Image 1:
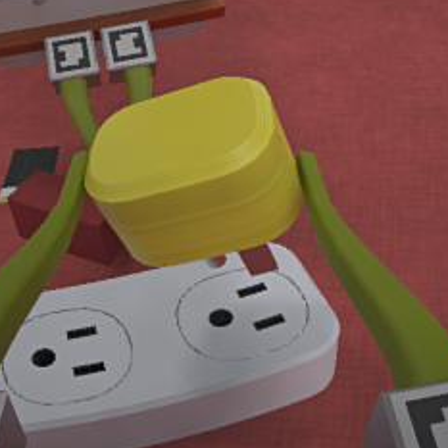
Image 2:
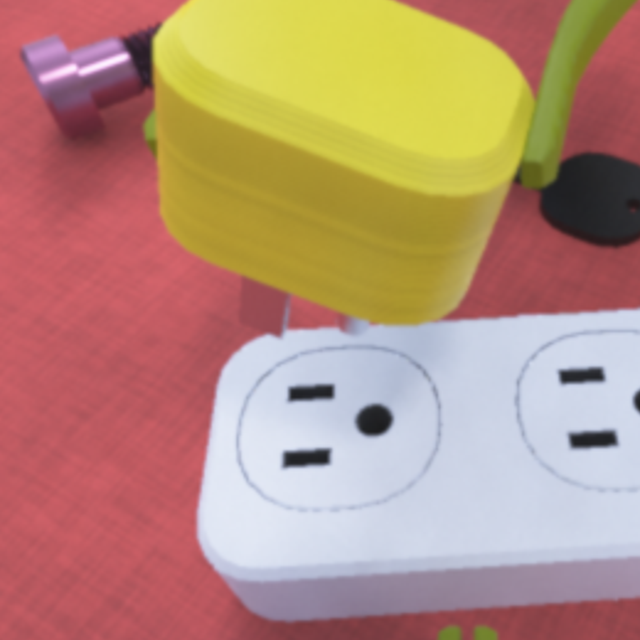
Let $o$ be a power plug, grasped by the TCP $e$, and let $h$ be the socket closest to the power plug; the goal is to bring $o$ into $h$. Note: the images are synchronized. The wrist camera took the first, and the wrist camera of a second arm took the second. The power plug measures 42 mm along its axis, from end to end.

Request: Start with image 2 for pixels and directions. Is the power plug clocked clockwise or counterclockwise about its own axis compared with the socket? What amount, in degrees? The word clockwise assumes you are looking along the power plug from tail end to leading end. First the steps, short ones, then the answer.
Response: Across its leading end, its midline runs from [260, 290] to [367, 330]
Matched to the socket, that would run from [255, 303] to [370, 317]
So it's rolled about 18° clockwise
Final answer: 18 degrees clockwise

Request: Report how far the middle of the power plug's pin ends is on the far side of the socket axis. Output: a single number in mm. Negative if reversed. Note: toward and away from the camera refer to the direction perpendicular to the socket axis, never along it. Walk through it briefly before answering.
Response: Image 2: leading end at [313, 310], socket at [339, 422]
Image 1: leading end at [241, 256], socket at [242, 311]
Let g be the gap along the axis, d the offset away from image 2's camera, and s the offset to the right in image 2
s ≈ 1.1 mm
In image 2 it looks 16.5 mm out along the axis: 0.53 g + 0.85 d - 0.01 s = 16.5
In image 1 it looks 13.4 mm out along the axis: 0.63 g - 0.65 d - 0.42 s = 13.4
Solving: g = 25.6 mm, d = 3.5 mm
Final answer: 3.5

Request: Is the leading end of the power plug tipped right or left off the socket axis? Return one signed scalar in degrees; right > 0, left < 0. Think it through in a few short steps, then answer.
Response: Leading end at [313, 310]
30 mm back along its center line: [344, 146]
If it were straight, that would be at [265, 144]
The difference has a component of 75.1 px right
At about 8.83 px/mm, that's 75.1 / 8.83 = 8.5 mm
Its tail end leans asin(8.5 / 30) = 16° that way, so its leading end points left
Final answer: -16
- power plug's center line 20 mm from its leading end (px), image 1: [211, 202]
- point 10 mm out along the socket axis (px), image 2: [329, 390]
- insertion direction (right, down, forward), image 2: [0.02, 0.59, 0.81]
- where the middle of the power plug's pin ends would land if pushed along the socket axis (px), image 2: [341, 404]
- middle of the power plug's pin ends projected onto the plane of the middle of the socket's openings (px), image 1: [246, 320]

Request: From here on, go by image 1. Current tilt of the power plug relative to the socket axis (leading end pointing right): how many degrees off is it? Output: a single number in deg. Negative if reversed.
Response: 16
